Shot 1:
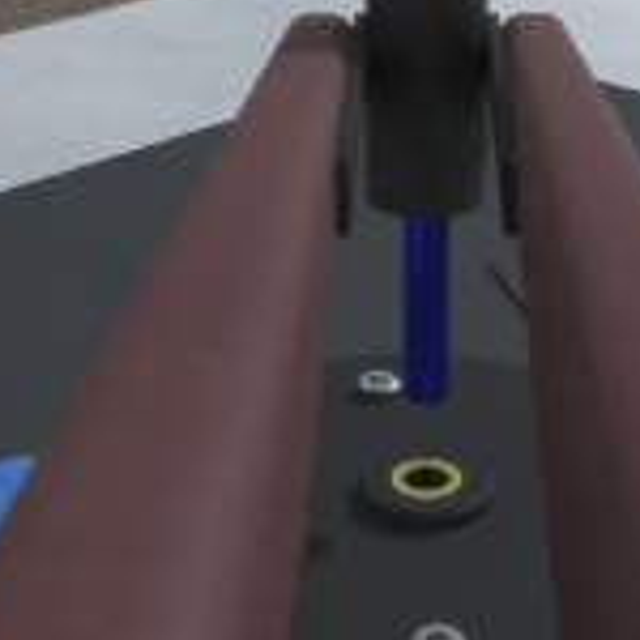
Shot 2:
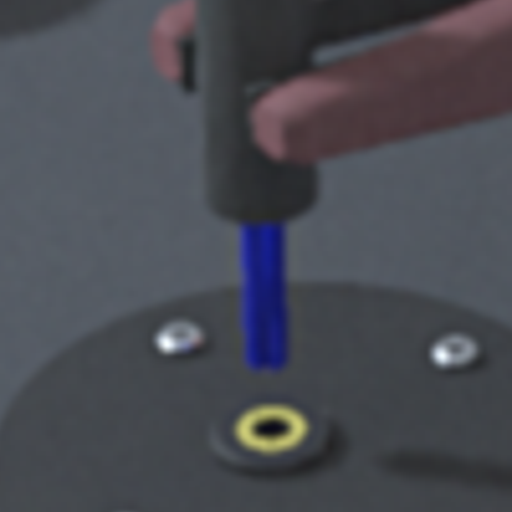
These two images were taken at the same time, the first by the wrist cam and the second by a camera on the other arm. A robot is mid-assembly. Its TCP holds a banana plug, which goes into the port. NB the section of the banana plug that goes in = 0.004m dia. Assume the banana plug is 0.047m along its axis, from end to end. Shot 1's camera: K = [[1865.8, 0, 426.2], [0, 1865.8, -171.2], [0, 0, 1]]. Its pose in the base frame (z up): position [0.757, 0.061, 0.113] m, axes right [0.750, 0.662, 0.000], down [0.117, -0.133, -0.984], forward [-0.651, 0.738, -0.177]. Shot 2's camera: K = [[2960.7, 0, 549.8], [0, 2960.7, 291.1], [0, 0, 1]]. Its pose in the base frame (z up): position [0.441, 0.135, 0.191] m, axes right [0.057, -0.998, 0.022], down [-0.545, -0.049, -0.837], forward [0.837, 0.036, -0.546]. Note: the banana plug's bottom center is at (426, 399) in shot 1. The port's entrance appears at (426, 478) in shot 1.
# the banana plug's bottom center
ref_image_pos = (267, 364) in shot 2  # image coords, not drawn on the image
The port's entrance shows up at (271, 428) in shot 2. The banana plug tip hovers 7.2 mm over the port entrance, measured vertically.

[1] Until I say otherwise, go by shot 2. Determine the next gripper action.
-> It's lined up and straight, so push it straight in.
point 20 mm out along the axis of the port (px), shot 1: (426, 255)
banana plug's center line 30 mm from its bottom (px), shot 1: (426, 55)
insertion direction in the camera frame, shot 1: [0.00, 0.98, 0.18]
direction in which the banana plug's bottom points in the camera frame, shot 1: [0.00, 0.98, 0.18]
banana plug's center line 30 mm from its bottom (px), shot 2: (257, 75)
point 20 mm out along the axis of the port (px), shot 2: (264, 245)
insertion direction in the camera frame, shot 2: [-0.02, 0.84, 0.55]
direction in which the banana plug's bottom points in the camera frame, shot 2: [-0.02, 0.84, 0.55]
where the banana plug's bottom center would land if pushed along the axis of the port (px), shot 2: (270, 429)
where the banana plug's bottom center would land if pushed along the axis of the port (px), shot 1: (426, 478)
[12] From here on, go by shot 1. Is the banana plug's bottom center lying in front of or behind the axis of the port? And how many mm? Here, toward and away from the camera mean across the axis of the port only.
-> 0 mm
